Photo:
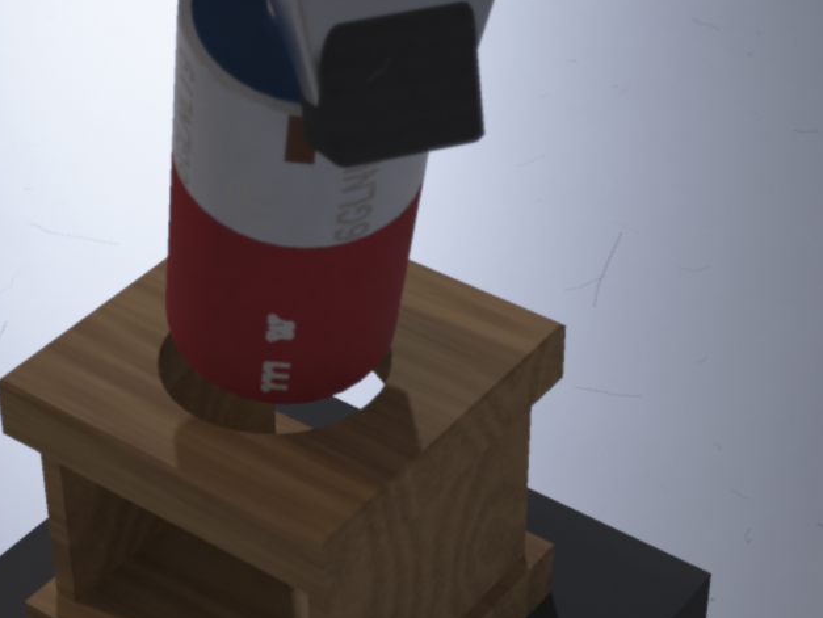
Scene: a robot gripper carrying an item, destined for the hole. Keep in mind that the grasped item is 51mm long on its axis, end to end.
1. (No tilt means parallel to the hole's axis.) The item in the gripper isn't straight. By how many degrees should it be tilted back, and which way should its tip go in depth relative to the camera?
19°, tip toward the camera
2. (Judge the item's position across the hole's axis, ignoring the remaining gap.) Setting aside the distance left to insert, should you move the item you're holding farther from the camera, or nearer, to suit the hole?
Nearer
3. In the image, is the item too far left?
No
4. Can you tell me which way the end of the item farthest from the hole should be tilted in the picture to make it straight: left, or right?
Left
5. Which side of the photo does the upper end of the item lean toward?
The right.
